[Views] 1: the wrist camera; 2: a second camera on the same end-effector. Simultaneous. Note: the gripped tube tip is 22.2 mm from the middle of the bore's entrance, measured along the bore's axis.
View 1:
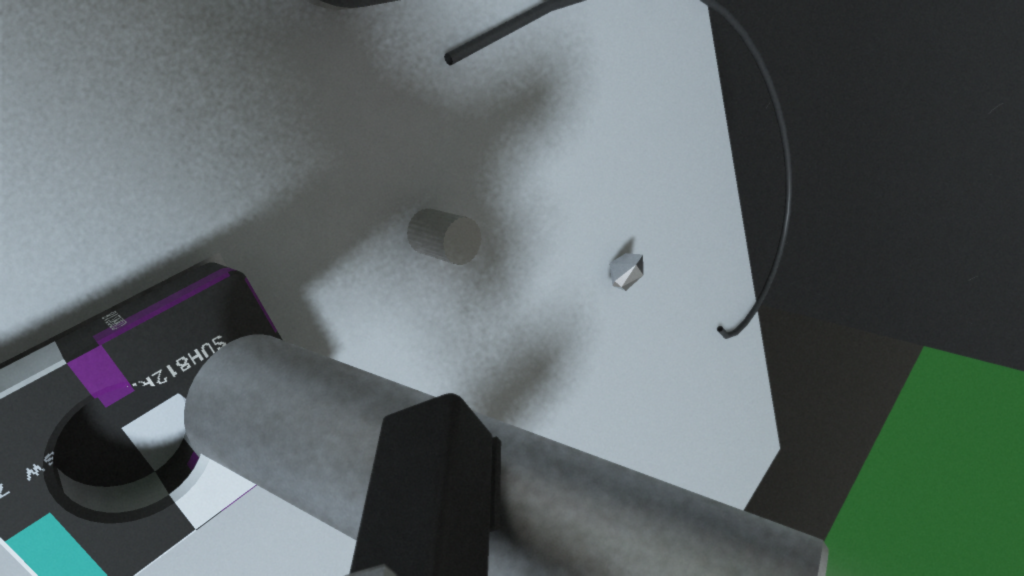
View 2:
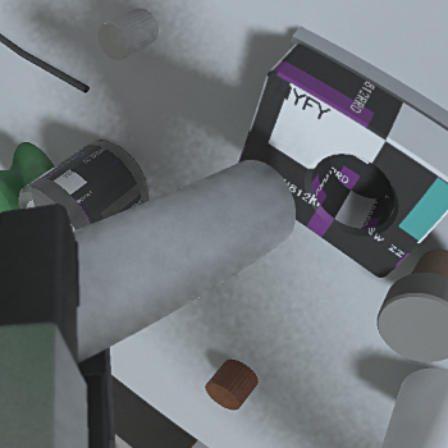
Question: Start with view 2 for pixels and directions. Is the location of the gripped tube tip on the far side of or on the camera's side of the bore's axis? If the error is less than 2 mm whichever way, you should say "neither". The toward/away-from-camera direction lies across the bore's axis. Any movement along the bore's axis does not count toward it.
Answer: Far side
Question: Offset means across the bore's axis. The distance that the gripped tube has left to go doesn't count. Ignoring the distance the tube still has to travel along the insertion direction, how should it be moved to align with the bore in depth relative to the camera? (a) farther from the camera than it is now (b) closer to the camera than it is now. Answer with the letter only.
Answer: b
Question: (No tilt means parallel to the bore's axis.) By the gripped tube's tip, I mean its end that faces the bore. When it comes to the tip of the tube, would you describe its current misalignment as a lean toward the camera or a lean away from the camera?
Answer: Away
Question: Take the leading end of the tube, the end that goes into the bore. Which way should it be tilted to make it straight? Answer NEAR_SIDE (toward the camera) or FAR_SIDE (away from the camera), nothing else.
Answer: NEAR_SIDE
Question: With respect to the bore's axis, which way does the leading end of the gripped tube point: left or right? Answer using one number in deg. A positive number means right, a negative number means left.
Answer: 14.1
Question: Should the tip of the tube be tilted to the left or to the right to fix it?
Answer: The tip should be tilted to the left.
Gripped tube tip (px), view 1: (246, 396)
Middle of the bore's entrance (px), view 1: (135, 451)
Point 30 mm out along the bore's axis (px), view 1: (161, 497)
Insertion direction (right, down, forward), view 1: [-0.66, -0.14, 0.74]
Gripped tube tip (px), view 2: (257, 204)
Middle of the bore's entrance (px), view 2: (350, 196)
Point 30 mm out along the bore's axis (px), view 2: (314, 255)
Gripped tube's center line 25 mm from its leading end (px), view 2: (208, 231)
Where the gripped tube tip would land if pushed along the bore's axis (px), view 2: (286, 167)
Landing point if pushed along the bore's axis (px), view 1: (219, 375)
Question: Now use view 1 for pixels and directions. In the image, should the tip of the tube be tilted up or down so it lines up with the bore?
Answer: down
